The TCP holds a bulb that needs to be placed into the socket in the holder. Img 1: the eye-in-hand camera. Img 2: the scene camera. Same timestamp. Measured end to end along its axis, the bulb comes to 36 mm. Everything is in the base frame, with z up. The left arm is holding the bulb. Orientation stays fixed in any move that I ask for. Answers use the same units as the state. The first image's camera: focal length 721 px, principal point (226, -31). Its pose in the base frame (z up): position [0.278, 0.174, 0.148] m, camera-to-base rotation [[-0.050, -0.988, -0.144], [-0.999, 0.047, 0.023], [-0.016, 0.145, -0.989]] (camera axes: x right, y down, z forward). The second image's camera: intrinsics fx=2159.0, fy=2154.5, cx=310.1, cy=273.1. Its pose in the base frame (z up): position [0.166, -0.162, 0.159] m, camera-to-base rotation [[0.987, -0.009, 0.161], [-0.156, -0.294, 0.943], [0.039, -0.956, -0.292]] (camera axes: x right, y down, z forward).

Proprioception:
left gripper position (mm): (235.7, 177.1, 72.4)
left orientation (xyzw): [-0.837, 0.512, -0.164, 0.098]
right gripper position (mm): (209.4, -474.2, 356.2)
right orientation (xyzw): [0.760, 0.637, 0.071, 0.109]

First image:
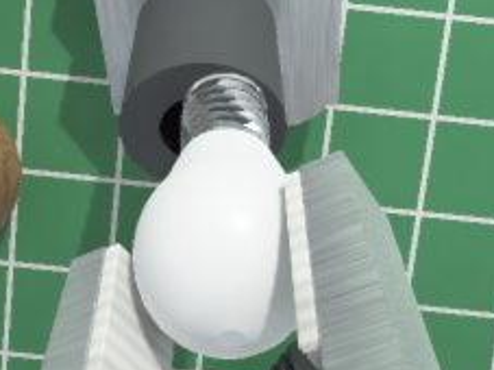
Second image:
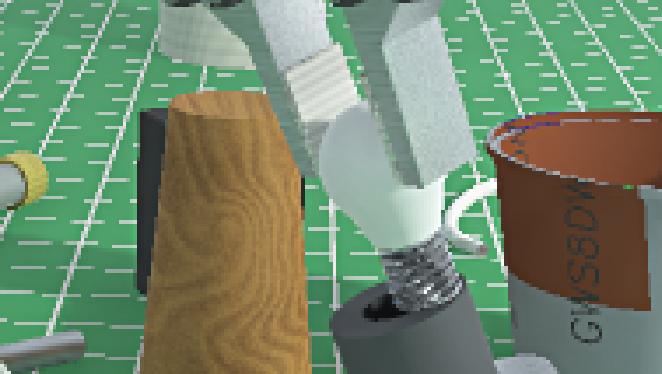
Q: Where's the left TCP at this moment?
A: (235.7, 177.1, 72.4)
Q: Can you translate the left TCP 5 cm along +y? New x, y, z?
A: (235.7, 227.1, 72.4)
